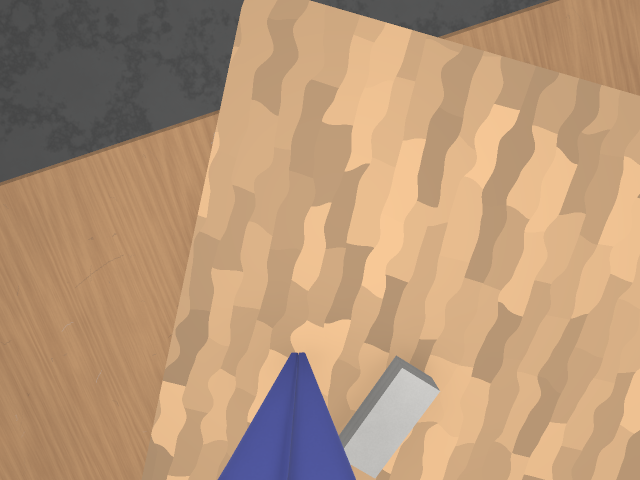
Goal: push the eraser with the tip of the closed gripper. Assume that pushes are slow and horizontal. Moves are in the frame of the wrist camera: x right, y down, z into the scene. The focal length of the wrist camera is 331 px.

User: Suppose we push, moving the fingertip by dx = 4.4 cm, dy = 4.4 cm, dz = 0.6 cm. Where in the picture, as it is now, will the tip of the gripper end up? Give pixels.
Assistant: (392, 450)

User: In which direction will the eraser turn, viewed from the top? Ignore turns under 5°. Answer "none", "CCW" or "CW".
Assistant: CCW
